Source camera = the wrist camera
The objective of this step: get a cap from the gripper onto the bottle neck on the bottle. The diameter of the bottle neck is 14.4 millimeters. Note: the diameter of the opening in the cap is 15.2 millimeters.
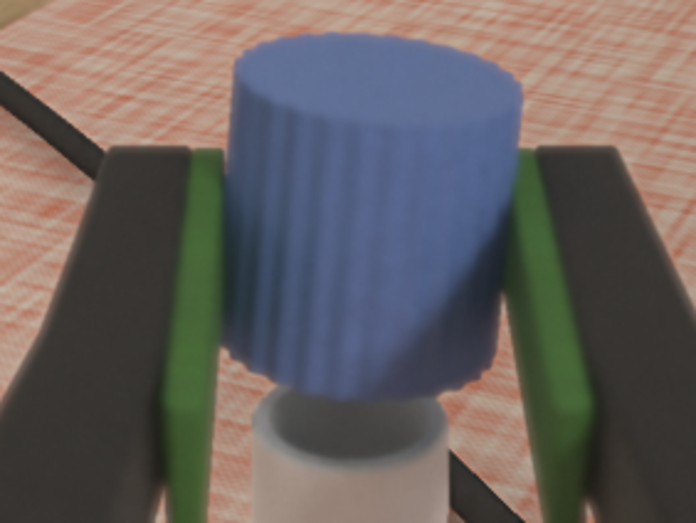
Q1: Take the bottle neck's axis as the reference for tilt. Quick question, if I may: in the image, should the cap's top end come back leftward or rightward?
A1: It should come back 5° leftward.
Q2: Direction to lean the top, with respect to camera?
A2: Toward the camera.
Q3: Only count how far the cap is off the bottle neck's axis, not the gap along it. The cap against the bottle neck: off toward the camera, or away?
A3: away
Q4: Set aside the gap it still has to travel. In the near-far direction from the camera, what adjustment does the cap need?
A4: Move it nearer the camera.
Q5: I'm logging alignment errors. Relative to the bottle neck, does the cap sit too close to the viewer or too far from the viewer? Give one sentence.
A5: It sits too far from the viewer.
